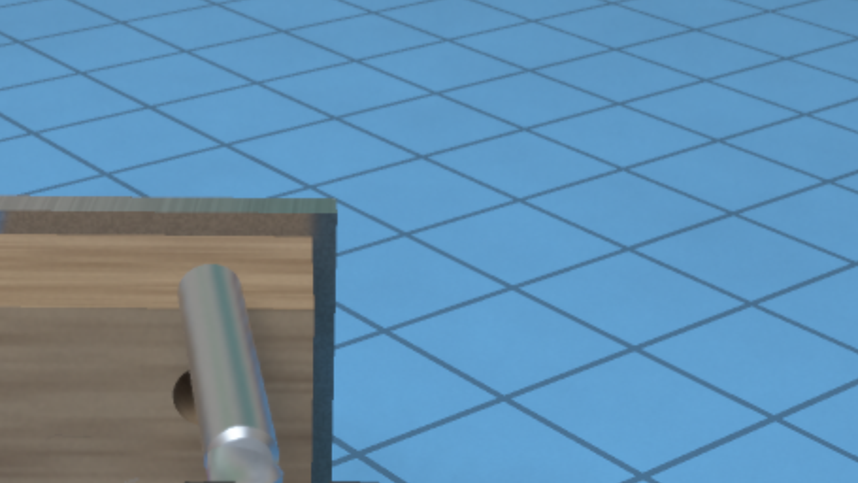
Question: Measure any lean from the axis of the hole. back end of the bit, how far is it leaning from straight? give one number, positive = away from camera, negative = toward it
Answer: +4°

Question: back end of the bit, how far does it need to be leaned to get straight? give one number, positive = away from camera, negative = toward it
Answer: -4°

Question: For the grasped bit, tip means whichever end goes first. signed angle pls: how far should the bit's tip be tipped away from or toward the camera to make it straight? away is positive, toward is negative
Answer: +4°

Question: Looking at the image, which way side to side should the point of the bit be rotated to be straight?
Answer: Right

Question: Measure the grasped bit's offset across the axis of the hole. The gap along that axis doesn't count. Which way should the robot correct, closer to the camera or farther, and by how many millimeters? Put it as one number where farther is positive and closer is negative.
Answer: +13.5 mm
